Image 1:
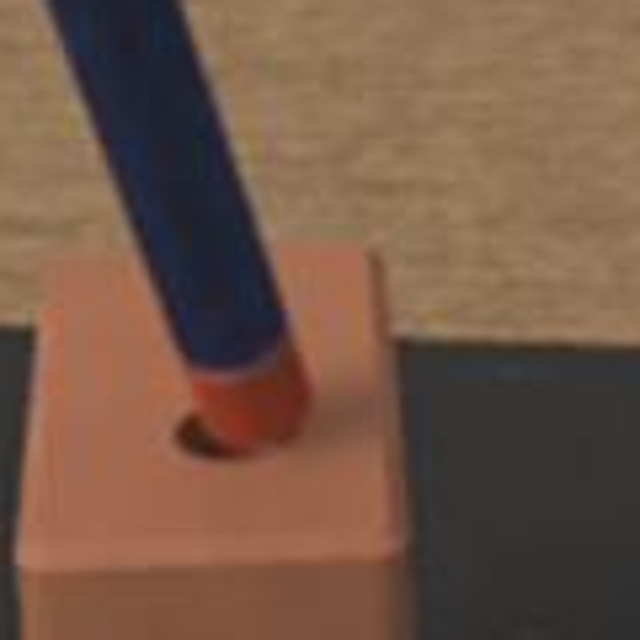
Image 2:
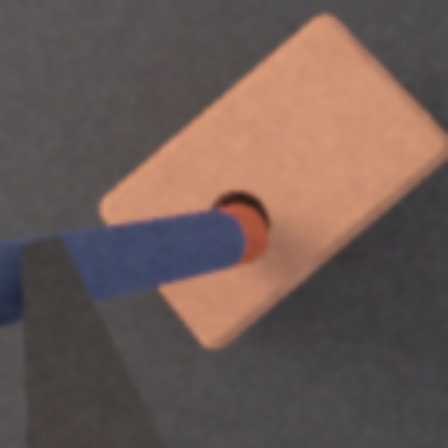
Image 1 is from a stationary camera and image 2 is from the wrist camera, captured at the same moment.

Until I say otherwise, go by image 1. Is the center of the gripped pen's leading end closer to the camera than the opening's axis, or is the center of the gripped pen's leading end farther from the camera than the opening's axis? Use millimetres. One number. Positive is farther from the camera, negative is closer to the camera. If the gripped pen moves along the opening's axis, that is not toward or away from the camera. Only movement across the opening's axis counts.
-0.8

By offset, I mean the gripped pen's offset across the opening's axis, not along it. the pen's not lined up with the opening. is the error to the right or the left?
to the right

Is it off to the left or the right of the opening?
right

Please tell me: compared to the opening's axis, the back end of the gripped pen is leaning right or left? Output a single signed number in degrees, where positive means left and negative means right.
+11

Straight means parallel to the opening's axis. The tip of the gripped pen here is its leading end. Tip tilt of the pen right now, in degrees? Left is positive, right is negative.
-11°

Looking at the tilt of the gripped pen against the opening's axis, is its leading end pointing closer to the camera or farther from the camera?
farther

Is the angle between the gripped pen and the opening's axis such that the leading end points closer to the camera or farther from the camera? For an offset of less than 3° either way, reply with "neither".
farther
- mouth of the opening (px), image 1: x=235, y=431
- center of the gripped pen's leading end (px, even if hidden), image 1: x=259, y=409
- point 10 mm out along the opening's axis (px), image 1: x=229, y=324
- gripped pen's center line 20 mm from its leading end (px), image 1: x=202, y=248
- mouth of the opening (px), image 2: x=238, y=221
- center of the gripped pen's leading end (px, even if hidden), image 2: x=243, y=234
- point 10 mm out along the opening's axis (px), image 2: x=237, y=221
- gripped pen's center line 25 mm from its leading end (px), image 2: x=177, y=247
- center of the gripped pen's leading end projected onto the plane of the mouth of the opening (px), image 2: x=243, y=234
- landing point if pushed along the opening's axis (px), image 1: x=260, y=434

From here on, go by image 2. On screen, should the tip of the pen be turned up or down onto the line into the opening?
down

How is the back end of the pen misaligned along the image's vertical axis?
Tilted down

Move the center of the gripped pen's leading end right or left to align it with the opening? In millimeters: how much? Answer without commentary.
0.7 mm left
